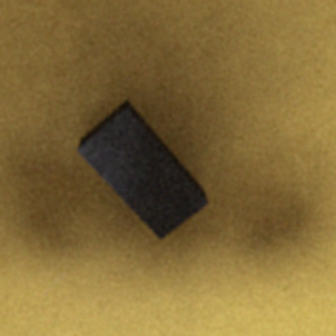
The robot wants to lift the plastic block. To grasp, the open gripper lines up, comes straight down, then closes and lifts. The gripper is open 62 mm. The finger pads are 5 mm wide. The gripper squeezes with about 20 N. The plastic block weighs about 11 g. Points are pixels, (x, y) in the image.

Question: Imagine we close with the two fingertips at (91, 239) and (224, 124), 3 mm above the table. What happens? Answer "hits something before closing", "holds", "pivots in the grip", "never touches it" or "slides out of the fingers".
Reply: holds
